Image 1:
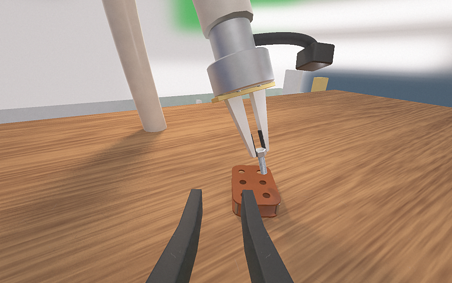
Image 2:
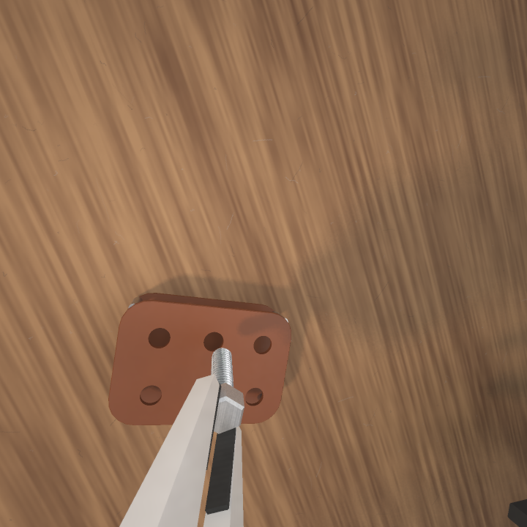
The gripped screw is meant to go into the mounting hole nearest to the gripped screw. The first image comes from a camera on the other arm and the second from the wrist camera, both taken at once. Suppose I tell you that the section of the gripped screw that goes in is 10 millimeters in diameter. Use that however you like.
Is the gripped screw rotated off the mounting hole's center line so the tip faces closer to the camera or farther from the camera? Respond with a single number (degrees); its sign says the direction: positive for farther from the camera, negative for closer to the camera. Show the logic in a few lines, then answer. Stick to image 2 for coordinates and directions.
Tip at [221, 355]
30 mm back along its center line: [222, 399]
If it were straight, that would be at [232, 383]
The difference has a component of 11.2 px farther from the camera
At about 2.26 px/mm, that's 11.2 / 2.26 = 5.0 mm
Its rear end leans asin(5.0 / 30) = 10° that way, so its tip points closer to the camera
Final answer: -10
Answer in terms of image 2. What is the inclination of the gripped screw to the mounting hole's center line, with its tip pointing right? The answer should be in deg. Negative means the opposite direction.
12
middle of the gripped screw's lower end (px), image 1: [263, 173]
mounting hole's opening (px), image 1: [262, 182]
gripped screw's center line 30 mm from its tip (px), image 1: [260, 155]
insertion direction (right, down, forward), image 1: [-0.01, 0.91, 0.42]
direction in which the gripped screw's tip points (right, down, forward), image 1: [0.23, 0.92, 0.32]
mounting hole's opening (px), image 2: [213, 341]
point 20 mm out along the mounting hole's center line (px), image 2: [218, 355]
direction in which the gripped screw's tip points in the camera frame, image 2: [-0.14, -0.30, 0.94]
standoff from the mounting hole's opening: 19.4 mm
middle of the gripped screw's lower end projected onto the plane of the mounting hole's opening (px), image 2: [216, 342]
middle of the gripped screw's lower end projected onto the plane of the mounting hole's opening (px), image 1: [262, 183]
